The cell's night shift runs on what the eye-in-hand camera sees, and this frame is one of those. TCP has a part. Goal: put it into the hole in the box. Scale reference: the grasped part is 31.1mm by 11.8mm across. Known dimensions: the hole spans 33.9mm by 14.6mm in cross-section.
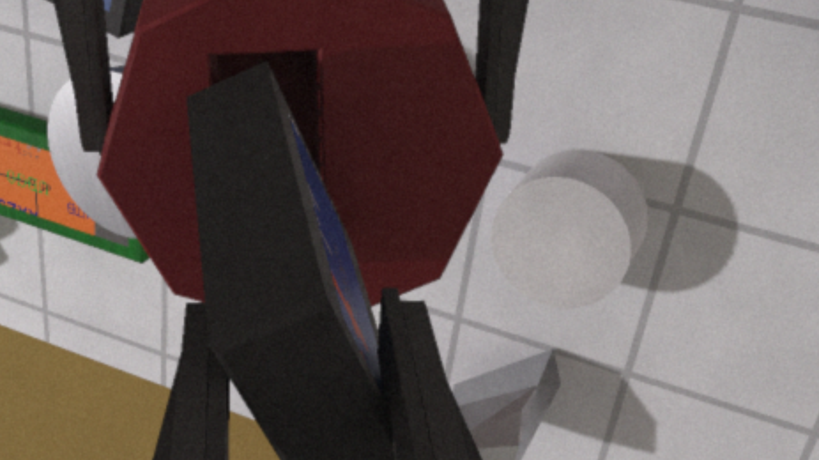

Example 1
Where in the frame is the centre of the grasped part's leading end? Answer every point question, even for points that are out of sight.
(272, 170)

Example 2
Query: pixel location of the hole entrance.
(271, 168)

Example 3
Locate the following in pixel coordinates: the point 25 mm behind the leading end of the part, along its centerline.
(293, 263)

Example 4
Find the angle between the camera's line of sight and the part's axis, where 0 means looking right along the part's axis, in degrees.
28°

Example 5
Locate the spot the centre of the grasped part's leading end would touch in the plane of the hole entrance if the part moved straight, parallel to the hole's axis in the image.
(272, 167)

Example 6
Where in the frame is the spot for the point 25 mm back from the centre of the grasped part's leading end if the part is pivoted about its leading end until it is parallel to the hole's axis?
(277, 261)

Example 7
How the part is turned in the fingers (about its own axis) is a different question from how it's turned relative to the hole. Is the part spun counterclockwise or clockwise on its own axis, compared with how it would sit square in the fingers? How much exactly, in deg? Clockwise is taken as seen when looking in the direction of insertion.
Counterclockwise, 24°

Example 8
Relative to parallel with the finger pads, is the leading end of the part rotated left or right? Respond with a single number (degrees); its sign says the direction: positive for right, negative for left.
-4

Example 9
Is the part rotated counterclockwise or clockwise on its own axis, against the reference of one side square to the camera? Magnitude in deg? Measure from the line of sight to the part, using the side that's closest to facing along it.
Counterclockwise, 13°

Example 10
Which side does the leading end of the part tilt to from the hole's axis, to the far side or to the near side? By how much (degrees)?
Near side, 1°

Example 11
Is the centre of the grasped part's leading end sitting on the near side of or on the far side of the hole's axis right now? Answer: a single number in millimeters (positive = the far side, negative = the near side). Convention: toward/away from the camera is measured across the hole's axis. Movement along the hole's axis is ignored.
0

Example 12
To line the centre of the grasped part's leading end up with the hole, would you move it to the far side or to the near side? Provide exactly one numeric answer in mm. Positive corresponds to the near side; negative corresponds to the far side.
0

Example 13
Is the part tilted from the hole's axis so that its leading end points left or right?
Left

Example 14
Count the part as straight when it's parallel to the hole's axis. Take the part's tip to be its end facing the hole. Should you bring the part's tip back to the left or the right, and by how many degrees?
The right, 4°

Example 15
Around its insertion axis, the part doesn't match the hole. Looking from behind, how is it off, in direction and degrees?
Counter-clockwise by 21°

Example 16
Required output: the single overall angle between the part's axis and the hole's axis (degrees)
5°
